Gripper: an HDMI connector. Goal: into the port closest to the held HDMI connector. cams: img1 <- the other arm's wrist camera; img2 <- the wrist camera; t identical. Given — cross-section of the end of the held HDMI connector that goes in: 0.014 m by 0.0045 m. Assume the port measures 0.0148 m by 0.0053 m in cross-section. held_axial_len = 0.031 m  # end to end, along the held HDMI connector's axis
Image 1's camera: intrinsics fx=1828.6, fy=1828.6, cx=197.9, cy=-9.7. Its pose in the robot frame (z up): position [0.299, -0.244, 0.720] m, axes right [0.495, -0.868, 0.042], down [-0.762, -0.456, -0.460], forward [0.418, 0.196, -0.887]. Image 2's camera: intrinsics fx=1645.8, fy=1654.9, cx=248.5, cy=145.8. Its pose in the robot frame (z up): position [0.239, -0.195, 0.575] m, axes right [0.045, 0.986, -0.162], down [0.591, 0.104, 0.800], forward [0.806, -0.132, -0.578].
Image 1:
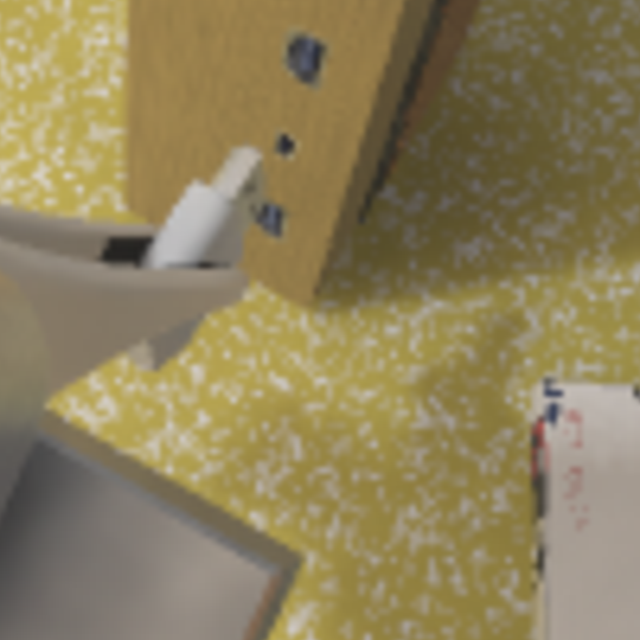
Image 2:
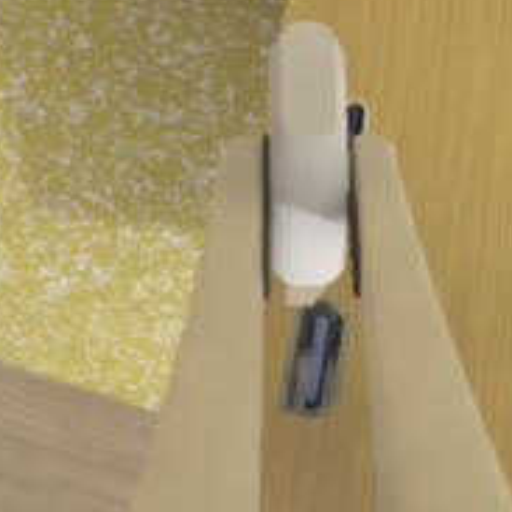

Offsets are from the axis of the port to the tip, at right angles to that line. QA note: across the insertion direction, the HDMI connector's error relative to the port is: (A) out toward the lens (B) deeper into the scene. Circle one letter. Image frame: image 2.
B
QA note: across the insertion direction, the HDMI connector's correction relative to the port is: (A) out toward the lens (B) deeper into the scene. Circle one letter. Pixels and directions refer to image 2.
A
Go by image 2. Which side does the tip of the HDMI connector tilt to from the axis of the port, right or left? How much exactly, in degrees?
left, 1°
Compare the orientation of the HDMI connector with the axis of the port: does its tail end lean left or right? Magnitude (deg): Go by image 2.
right, 1°
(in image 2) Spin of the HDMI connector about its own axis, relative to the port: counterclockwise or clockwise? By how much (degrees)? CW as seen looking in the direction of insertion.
counterclockwise, 9°
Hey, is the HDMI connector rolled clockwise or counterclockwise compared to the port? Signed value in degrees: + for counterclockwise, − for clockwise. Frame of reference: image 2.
+9
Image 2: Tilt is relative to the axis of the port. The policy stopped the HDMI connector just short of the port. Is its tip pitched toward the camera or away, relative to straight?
Its tip is pitched away from the camera.
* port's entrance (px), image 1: [304, 57]
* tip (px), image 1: [251, 168]
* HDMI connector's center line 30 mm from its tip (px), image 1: [140, 341]
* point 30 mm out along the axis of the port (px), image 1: [202, 226]
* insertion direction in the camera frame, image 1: [0.49, -0.76, 0.42]
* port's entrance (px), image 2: [316, 354]
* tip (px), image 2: [306, 250]
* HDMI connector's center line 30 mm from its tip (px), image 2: [308, 86]
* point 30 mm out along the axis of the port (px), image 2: [313, 211]
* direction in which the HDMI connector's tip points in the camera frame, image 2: [0.02, 0.57, 0.82]
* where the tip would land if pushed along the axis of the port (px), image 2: [308, 331]
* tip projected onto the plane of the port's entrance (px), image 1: [310, 70]
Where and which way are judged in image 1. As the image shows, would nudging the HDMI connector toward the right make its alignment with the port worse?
Yes
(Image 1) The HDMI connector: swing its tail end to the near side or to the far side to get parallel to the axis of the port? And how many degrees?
far side, 1°
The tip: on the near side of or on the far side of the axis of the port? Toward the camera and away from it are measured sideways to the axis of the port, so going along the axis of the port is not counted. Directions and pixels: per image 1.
far side
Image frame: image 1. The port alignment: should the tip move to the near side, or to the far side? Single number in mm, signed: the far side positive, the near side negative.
-2.7
